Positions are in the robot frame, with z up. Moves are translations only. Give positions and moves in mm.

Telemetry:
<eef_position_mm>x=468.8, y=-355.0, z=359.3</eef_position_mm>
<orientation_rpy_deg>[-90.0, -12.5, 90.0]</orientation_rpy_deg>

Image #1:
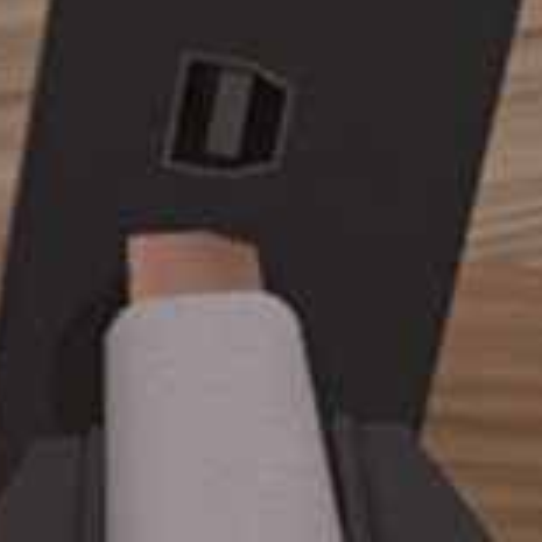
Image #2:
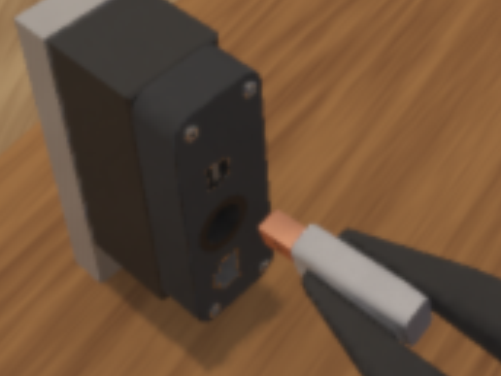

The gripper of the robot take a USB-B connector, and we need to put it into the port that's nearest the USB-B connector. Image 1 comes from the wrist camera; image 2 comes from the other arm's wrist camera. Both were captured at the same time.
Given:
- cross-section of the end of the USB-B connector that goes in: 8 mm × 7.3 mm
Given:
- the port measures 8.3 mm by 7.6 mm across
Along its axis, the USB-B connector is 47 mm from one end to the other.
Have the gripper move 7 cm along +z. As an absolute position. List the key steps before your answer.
Now at x=468.8, y=-355.0, z=359.3
Move by x=0.0, y=0.0, z=70.0
x: 468.8 + 0.0 = 468.8
y: -355.0 + 0.0 = -355.0
z: 359.3 + 70.0 = 429.3
Final answer: x=468.8, y=-355.0, z=429.3
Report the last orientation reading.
[-90.0, -12.5, 90.0]
